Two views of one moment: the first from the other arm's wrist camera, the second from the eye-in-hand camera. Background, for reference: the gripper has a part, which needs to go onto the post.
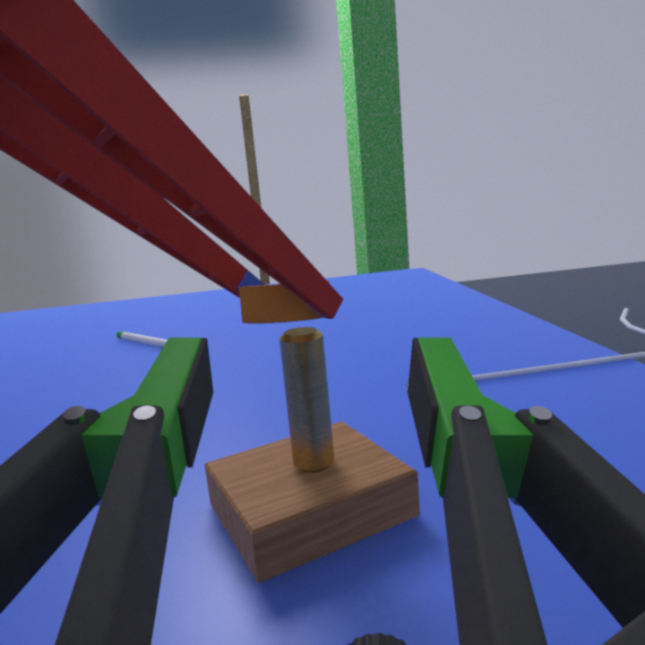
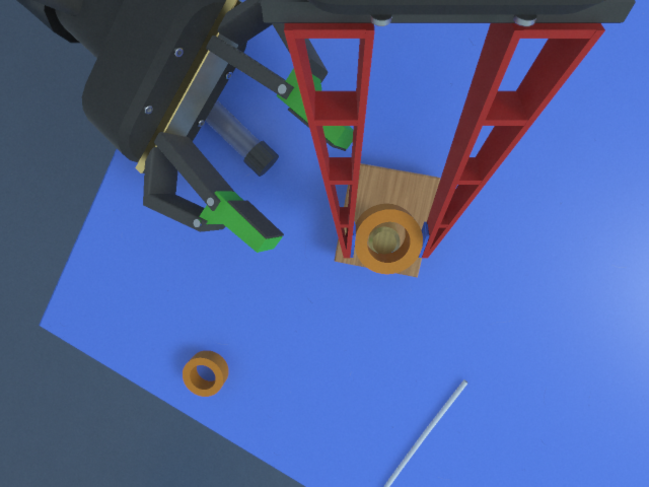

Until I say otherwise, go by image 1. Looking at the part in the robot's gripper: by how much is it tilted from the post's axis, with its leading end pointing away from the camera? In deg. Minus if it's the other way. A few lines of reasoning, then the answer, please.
Leading end at (286, 318)
10 mm back along its center line: (284, 291)
If it were straight, that would be at (284, 291)
The difference has a component of 0.8 px further from the camera
At about 0.49 px/mm, that's 0.8 / 0.49 = 1.6 mm
Its rear end leans asin(1.6 / 10) = 9° that way, so its leading end points nearer to the camera
Answer: -9

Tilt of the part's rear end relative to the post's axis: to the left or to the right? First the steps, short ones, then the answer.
Leading end at (286, 318)
10 mm back along its center line: (284, 291)
If it were straight, that would be at (284, 291)
The difference has a component of 0.7 px to the right
At about 2.79 px/mm, that's 0.7 / 2.79 = 0.3 mm
Its rear end leans asin(0.3 / 10) = 2° that way, so its leading end points to the left
Answer: right

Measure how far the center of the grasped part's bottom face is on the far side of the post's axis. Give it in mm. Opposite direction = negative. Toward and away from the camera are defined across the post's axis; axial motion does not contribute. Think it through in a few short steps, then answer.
Leading end at (286, 318), post at (300, 331)
Gap along the axis ≈ 5.8 mm
Pushed straight on, it lands at (288, 334)
Its miss has a component of 2.0 px nearer to the camera
Scale that way ≈ 0.69 px/mm
Offset = 2.0 / 0.69 = 2.9 mm
Answer: -2.9
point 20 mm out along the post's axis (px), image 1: (295, 277)
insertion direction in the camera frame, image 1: [0.09, 0.97, 0.22]
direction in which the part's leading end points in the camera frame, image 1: [0.07, 1.00, 0.07]
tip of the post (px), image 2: (384, 243)
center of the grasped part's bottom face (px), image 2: (385, 234)
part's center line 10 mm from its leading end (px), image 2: (387, 240)
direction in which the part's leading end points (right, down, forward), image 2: [0.00, -0.31, 0.95]
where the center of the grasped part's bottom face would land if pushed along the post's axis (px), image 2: (384, 232)

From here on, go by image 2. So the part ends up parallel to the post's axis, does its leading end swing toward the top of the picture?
no

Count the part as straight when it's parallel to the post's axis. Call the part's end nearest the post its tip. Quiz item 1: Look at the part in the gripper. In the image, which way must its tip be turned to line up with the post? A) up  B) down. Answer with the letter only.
B

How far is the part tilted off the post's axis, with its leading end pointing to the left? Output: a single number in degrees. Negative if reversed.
7

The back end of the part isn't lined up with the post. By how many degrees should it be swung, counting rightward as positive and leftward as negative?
-7°

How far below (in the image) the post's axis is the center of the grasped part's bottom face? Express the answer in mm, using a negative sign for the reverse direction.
-5.4

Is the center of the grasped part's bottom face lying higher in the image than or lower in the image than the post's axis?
higher
